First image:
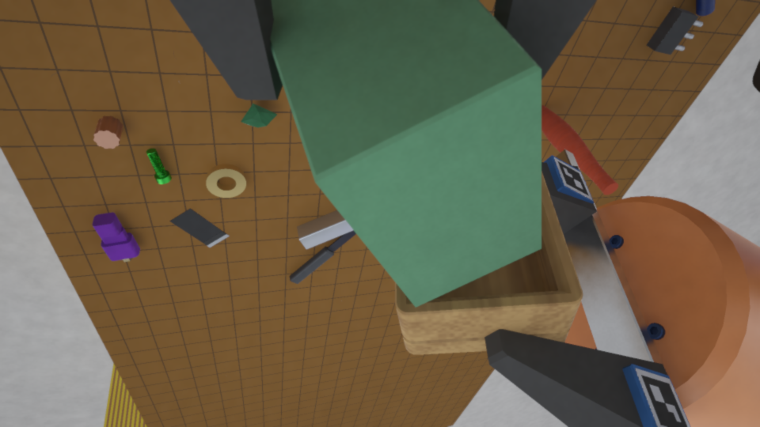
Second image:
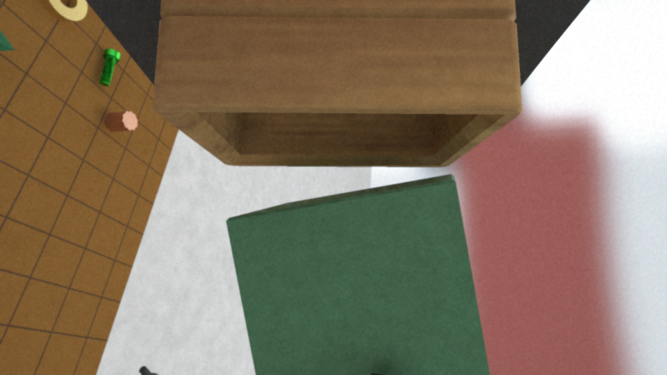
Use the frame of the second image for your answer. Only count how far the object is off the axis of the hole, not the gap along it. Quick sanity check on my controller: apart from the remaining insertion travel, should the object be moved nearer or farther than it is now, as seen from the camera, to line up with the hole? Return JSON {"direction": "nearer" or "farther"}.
{"direction": "nearer"}
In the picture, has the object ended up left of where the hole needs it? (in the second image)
No
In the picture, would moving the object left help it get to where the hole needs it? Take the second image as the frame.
Yes
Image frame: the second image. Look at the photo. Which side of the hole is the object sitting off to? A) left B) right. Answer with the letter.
B
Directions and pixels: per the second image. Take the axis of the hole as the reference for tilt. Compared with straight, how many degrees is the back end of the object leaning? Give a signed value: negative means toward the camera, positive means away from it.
+10°
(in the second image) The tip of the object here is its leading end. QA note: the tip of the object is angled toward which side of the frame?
Left
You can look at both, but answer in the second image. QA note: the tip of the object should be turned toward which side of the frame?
Right
